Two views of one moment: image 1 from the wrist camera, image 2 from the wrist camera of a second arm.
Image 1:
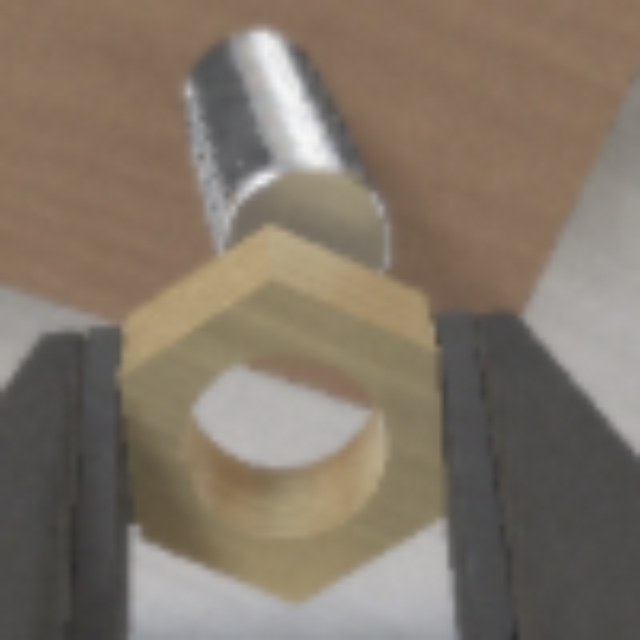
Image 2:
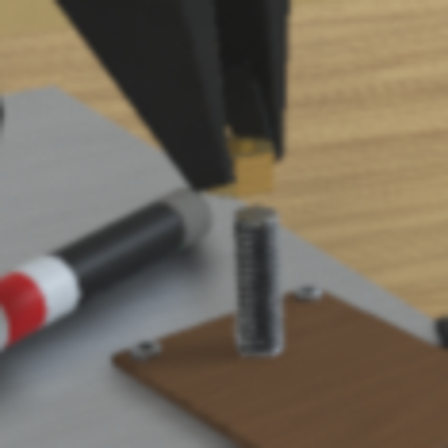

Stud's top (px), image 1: [306, 246]
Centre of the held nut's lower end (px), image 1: [282, 381]
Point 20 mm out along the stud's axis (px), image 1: [358, 392]
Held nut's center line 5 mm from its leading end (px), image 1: [283, 420]
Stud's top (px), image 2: [255, 213]
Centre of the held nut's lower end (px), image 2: [233, 186]
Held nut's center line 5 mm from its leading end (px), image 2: [233, 163]
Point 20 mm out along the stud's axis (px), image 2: [252, 121]
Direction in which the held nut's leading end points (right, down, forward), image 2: [-0.03, 0.97, 0.22]
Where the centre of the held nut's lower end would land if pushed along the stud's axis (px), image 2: [234, 205]
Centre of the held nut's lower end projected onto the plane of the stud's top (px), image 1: [273, 351]
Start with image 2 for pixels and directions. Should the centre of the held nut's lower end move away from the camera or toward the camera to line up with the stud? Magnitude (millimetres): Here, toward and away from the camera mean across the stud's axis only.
Toward, 5 mm
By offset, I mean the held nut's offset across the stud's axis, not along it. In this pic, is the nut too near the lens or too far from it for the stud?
Too far
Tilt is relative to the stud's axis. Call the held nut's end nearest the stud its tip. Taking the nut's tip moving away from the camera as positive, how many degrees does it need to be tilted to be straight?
4°
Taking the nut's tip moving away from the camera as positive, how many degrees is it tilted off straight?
-4°
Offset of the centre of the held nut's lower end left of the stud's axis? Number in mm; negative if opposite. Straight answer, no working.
4
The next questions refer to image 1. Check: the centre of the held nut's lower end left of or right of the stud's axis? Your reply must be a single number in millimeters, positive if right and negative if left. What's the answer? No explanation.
-3
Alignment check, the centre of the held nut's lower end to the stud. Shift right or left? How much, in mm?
Right, 3 mm
